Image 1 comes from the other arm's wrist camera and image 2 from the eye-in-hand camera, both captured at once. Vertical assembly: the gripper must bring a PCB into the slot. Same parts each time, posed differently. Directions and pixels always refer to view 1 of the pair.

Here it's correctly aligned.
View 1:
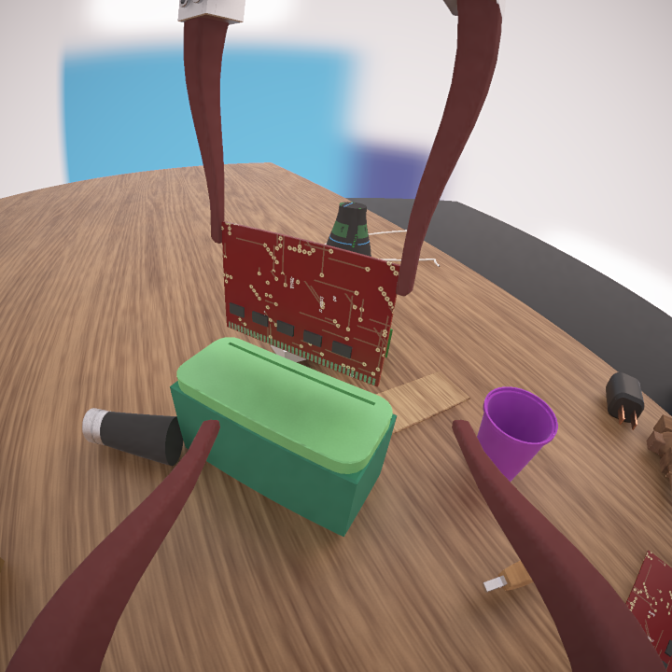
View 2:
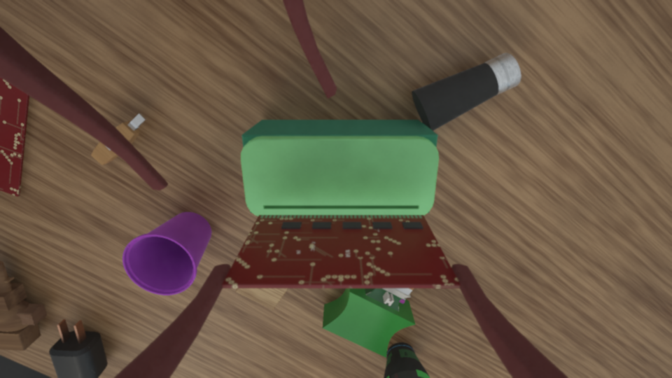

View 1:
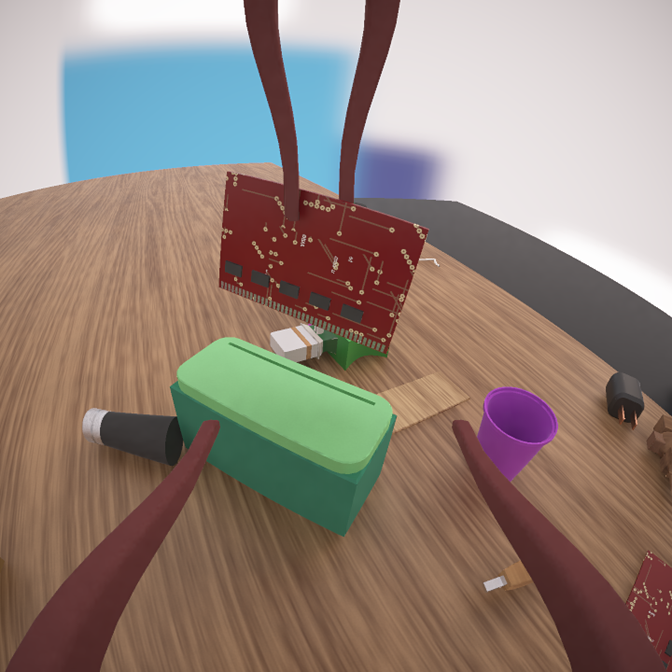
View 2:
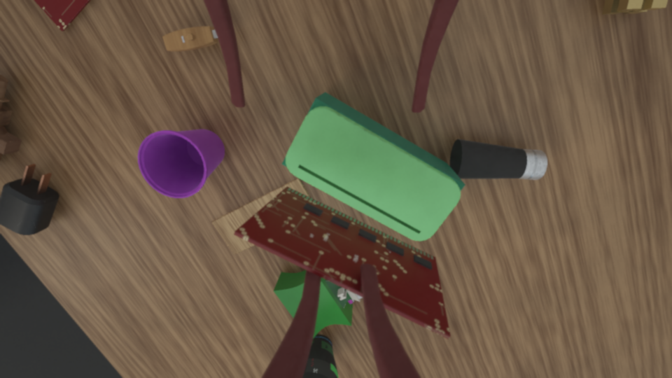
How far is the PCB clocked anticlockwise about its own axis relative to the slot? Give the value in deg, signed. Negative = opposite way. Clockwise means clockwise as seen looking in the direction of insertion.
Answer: 6
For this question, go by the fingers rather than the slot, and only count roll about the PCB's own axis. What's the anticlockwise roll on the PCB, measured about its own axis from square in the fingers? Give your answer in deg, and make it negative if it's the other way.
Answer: -23
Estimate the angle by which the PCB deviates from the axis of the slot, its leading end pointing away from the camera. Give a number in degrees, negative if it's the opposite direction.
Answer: 3

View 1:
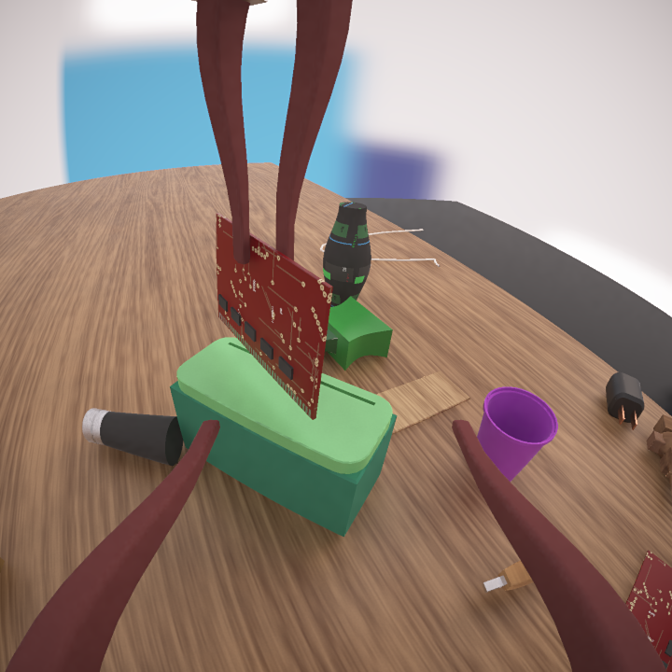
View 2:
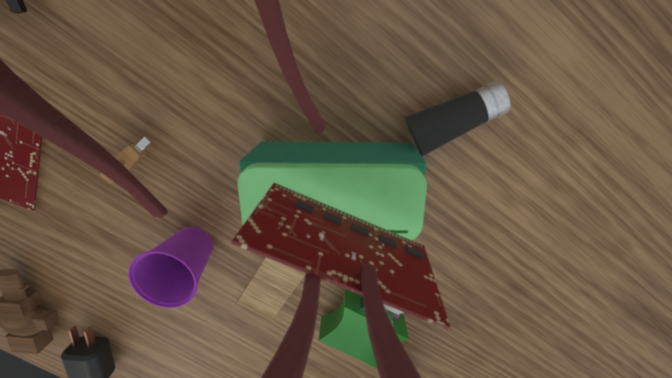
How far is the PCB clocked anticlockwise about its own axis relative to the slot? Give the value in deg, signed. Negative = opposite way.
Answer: -23
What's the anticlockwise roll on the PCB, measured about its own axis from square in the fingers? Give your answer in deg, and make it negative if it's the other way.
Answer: -23
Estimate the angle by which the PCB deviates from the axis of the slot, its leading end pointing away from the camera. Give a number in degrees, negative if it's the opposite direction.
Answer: 1

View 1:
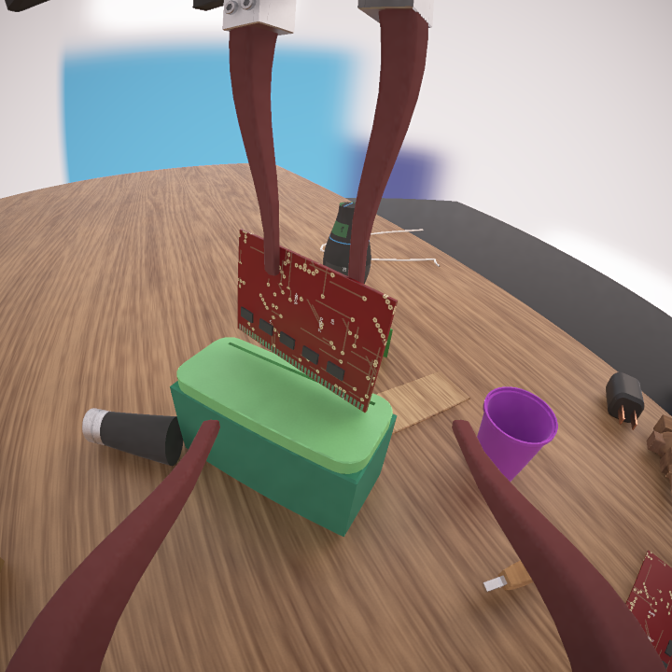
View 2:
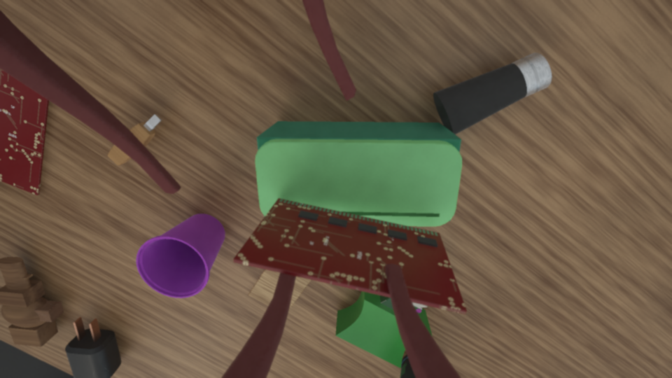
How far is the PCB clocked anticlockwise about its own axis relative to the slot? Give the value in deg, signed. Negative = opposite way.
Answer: -11
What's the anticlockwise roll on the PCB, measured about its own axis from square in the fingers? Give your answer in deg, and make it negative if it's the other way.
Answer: -11
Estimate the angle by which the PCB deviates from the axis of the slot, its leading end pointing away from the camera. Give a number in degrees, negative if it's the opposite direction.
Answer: 2
